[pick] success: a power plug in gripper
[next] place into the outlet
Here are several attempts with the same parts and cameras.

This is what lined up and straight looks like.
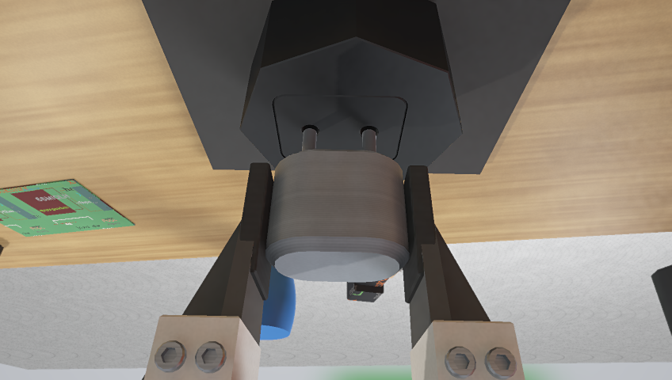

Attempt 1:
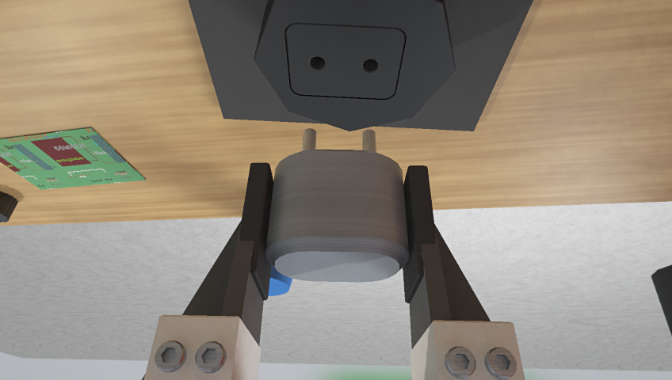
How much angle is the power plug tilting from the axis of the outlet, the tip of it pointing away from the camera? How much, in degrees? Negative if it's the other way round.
0

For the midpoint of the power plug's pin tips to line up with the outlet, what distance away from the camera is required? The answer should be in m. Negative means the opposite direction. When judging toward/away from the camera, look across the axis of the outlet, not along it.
-0.0024
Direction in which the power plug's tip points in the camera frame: [0.02, -0.84, 0.54]

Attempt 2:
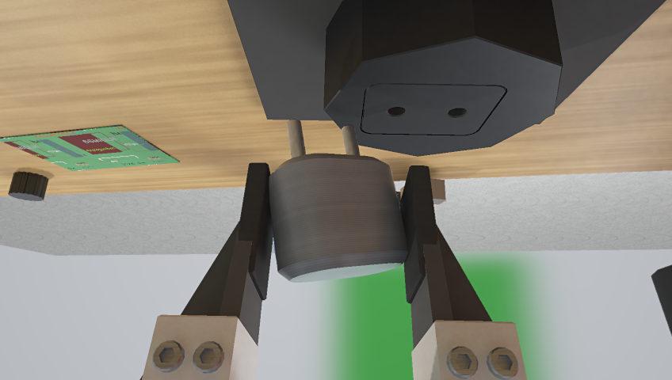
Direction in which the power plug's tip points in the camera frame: [-0.16, -0.93, 0.32]

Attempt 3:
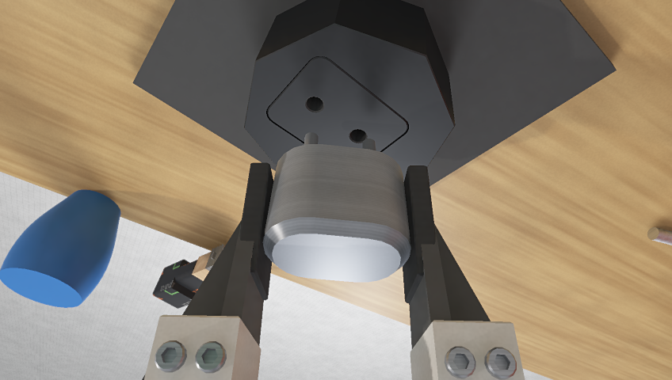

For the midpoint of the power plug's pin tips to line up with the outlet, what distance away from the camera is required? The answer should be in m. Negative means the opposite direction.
-0.0023
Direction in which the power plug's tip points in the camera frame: [0.03, -0.74, 0.67]

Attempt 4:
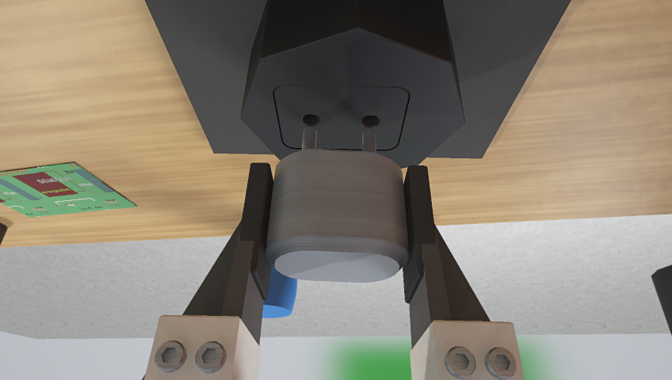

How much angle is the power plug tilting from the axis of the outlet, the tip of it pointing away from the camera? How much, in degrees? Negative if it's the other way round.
4

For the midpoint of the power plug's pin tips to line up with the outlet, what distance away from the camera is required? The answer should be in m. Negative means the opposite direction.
-0.0027
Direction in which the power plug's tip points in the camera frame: [0.02, -0.84, 0.54]
